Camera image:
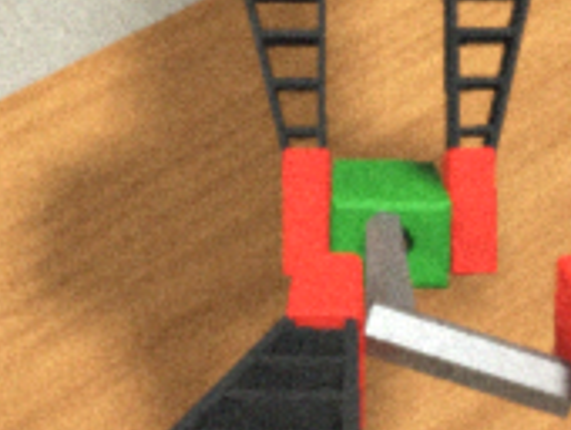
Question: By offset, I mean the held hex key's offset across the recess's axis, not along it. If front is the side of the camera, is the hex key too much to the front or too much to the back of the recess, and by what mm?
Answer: Too much to the front, 3.5 mm.
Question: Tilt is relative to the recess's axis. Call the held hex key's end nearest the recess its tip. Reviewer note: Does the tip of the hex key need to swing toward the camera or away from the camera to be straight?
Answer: The tip needs to swing 3° toward the camera.
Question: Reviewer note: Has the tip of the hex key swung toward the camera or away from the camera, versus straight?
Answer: The tip has swung 3° away from the camera.
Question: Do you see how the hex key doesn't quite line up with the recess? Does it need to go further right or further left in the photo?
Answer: It needs to go further right.
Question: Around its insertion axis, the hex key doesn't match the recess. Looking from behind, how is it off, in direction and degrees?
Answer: Clockwise by 16°
